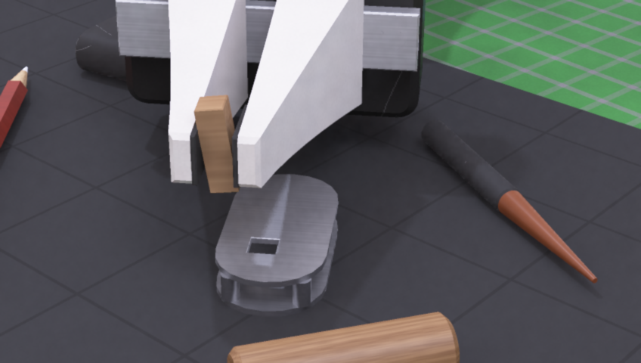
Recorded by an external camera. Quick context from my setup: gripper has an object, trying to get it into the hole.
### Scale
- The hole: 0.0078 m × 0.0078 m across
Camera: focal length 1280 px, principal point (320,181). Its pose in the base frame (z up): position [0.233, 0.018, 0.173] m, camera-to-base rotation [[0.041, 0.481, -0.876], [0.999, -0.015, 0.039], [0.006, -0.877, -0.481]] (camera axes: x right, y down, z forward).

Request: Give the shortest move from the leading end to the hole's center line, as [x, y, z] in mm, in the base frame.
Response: [-4.6, 9.0, 0.0]

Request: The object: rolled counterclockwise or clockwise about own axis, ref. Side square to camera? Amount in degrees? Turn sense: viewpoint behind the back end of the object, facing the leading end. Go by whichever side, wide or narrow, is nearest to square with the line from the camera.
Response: Clockwise, 16.0 degrees

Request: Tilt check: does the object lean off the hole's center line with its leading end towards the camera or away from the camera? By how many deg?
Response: Away, 2.5 degrees

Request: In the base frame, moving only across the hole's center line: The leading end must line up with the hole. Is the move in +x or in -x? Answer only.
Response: -x

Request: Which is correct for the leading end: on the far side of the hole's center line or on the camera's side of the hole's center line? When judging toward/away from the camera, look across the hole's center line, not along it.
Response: Camera's side

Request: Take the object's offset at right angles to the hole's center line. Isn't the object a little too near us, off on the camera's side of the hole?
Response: Yes

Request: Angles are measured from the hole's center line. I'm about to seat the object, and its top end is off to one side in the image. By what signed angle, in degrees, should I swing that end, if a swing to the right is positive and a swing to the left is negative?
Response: 8.0°

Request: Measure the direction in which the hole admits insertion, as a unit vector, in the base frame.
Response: [0.00, 0.00, -1.00]

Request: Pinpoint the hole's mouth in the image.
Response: (263,245)

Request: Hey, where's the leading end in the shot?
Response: (227,185)

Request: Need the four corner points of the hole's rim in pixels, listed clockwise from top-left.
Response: (251,237), (279,239), (275,254), (246,252)

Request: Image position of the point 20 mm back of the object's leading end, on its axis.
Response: (214,119)

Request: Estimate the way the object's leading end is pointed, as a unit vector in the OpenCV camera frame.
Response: [0.13, 0.84, 0.52]

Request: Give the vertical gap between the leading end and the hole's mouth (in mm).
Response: 21 mm

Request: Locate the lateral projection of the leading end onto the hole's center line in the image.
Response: (261,176)

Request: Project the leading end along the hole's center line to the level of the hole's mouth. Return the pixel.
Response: (229,255)

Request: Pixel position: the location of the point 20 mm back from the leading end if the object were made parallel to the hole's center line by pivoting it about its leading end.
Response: (225,116)
